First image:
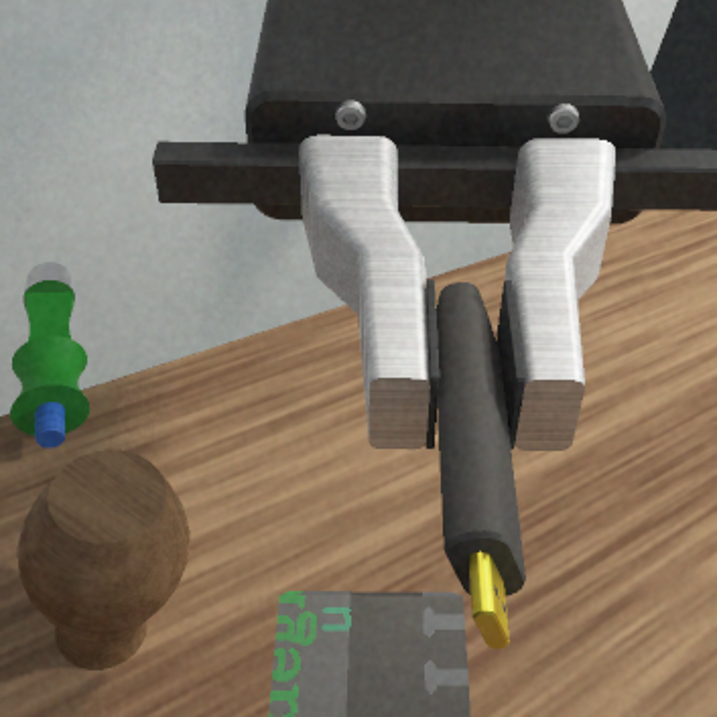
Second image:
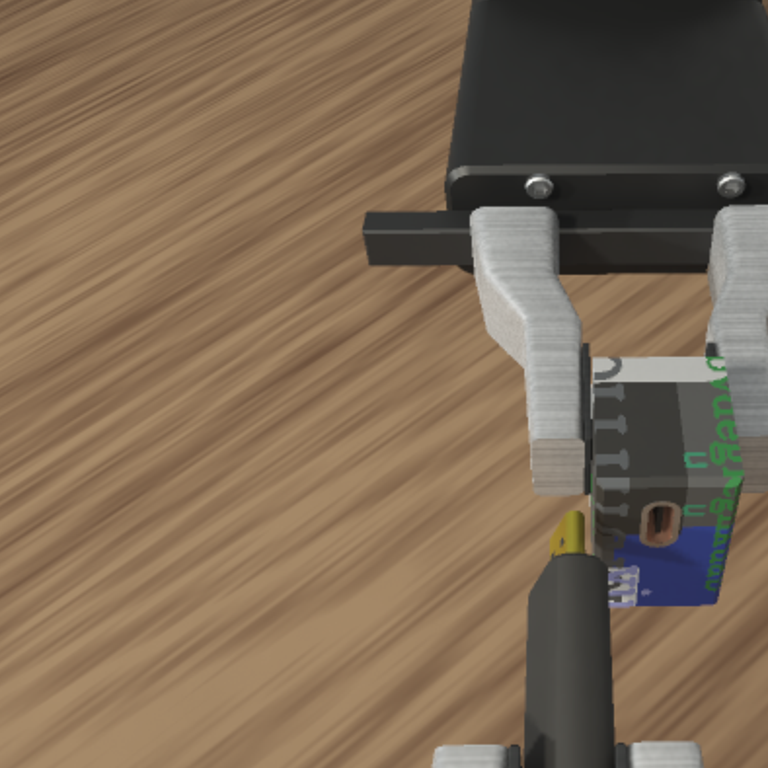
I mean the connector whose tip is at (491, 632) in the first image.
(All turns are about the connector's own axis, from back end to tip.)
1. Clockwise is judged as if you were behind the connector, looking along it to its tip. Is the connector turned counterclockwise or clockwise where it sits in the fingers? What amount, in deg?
clockwise, 19°
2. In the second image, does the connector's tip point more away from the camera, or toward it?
away
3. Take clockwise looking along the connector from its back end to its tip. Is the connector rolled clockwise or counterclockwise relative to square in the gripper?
clockwise
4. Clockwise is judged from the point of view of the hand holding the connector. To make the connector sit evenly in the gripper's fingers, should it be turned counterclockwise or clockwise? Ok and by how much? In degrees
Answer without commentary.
counterclockwise, 19°
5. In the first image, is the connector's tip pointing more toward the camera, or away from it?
toward
